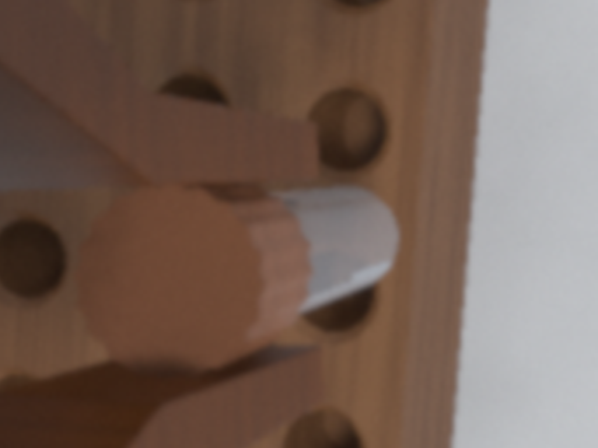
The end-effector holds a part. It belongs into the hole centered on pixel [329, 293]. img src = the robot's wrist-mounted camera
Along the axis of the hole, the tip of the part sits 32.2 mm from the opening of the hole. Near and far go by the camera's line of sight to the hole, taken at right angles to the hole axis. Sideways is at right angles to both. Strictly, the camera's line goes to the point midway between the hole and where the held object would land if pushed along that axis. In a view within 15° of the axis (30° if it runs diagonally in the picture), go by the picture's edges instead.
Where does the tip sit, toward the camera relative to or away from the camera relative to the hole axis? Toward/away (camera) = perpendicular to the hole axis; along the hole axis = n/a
Toward

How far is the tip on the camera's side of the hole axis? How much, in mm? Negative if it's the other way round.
+23

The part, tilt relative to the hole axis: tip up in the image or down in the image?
Down

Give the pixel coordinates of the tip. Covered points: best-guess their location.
[350, 237]

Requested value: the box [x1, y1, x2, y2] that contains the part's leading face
[306, 191, 394, 282]

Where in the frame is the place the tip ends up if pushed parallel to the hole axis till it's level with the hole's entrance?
[410, 217]

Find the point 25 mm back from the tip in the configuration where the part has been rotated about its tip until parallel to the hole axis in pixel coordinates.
[280, 260]

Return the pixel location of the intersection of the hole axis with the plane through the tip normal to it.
[252, 330]
